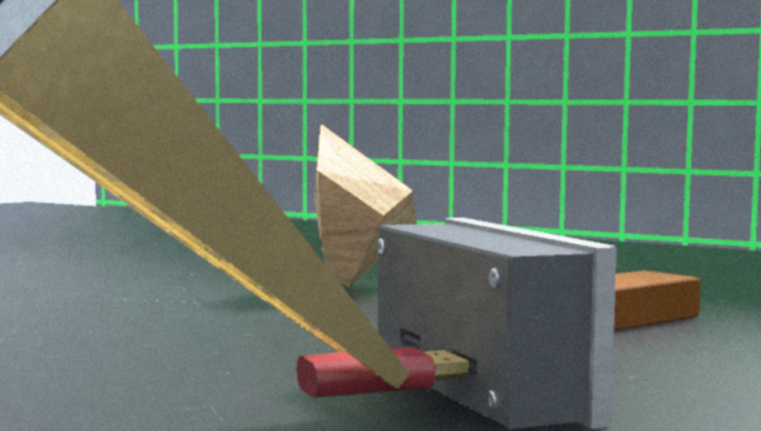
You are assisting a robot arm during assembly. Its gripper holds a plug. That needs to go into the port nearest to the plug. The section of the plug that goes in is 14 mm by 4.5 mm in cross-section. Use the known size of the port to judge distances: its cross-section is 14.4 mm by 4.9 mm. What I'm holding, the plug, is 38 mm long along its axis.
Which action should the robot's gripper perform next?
It's lined up and straight, so guide it straight in.
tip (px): [456, 364]
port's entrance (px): [464, 364]
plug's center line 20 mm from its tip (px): [379, 370]
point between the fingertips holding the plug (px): [383, 370]
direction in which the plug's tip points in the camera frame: [0.91, -0.04, 0.41]
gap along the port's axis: 2 mm
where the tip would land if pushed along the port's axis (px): [464, 364]
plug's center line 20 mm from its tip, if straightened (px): [379, 370]
